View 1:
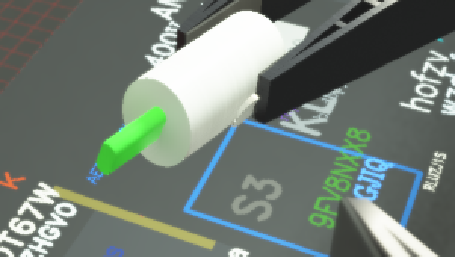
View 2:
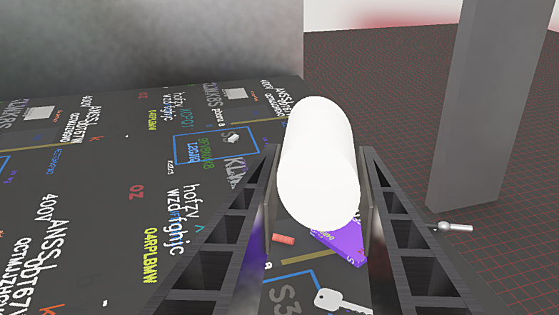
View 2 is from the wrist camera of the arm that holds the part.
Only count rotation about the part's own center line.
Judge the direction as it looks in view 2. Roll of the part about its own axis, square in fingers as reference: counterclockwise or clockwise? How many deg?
Counterclockwise, 19.0°
